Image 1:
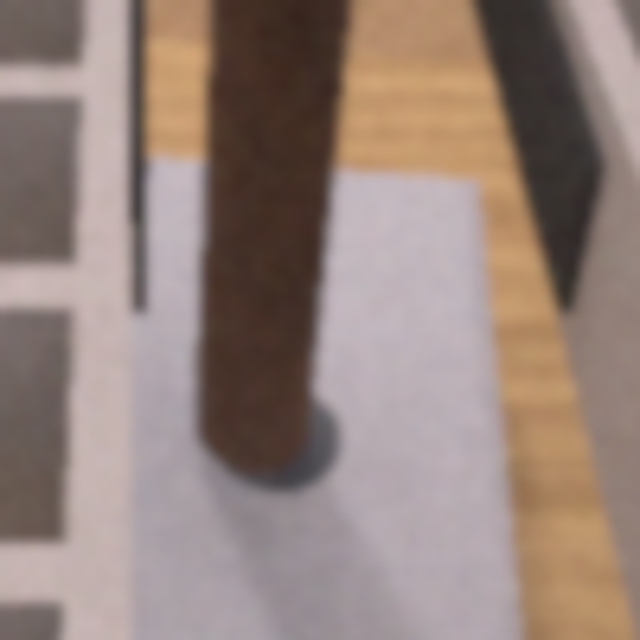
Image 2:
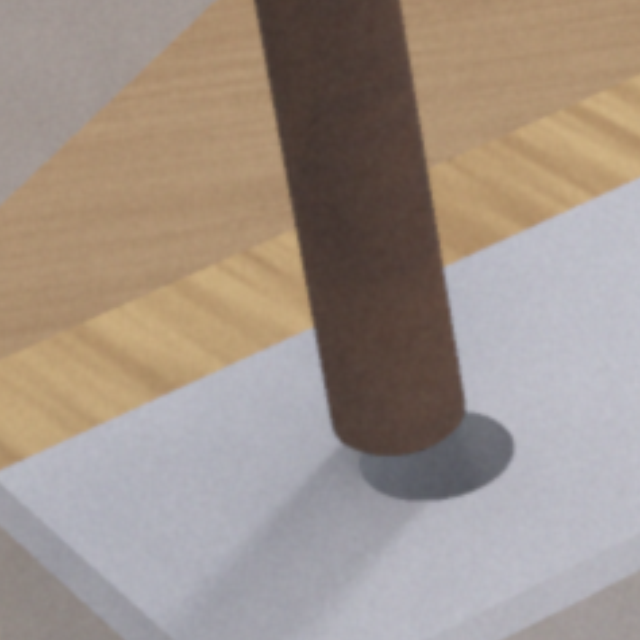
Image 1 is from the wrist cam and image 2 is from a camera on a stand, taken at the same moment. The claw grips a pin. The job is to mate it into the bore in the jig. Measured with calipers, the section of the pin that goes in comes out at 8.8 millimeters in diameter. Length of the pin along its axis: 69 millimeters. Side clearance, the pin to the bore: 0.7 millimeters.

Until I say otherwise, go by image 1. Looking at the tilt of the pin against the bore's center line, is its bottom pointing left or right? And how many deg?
1° left
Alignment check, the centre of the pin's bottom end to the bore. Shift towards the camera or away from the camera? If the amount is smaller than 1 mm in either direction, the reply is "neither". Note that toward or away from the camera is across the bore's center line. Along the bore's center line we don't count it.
away
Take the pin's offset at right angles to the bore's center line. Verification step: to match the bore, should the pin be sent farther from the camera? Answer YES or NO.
YES
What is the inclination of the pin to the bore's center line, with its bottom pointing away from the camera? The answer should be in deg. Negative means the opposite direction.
1
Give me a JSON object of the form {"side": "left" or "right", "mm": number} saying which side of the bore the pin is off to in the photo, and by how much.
{"side": "left", "mm": 2}
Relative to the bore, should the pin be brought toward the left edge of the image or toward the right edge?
It should be brought toward the right edge.
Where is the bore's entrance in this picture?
(276, 435)
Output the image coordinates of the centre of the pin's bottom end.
(251, 426)
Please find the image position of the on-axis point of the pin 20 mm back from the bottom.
(264, 242)
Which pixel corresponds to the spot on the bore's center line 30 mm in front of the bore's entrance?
(295, 147)
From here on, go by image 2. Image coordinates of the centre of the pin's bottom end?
(399, 419)
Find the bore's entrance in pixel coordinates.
(437, 455)
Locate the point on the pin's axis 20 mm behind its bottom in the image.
(355, 162)
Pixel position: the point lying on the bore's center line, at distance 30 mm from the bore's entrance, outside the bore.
(374, 59)
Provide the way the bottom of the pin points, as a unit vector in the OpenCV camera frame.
[0.07, 0.82, 0.56]
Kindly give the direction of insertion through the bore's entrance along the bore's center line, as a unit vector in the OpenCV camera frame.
[0.07, 0.83, 0.55]
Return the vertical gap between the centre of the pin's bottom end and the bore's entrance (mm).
2
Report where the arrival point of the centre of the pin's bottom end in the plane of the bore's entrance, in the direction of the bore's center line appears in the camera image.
(404, 450)
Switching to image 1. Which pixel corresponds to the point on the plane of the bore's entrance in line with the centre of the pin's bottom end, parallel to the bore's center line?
(250, 447)
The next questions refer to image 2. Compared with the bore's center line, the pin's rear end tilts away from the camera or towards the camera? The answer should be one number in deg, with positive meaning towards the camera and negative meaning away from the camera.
1
